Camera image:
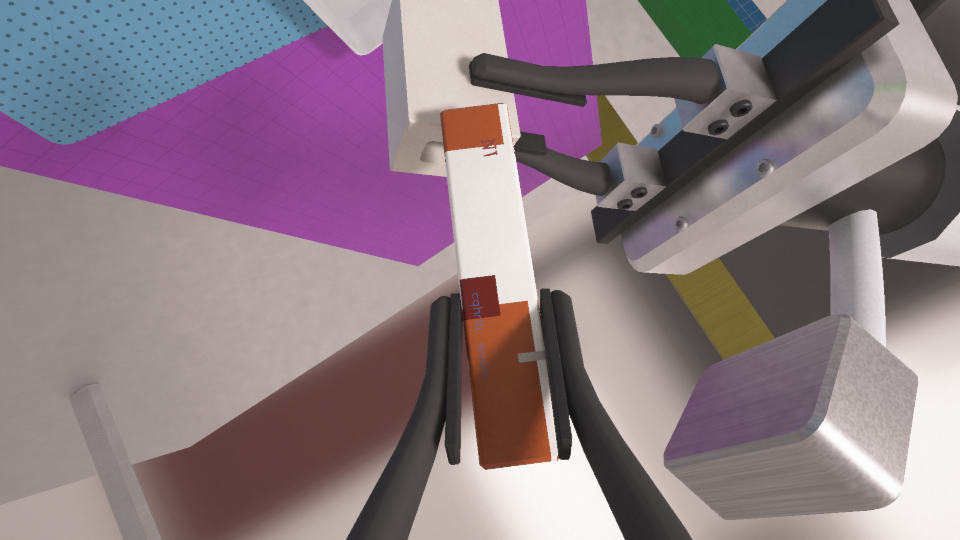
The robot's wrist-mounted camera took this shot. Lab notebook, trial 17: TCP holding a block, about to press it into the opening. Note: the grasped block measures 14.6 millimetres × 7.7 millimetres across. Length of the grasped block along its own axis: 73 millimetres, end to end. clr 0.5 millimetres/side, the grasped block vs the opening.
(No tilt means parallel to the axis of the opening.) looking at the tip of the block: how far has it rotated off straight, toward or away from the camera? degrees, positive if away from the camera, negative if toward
-4°
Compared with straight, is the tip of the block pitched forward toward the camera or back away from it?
The tip is pitched forward toward the camera.
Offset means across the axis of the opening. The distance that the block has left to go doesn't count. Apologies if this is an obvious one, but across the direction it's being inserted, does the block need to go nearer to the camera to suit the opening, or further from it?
further
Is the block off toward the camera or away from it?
toward
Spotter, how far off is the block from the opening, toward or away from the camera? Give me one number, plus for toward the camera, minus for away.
+15 mm
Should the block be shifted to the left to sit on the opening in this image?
Yes
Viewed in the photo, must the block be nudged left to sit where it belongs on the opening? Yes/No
Yes
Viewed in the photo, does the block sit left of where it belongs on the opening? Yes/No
No
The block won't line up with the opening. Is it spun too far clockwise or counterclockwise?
It's spun 23° too far counterclockwise.
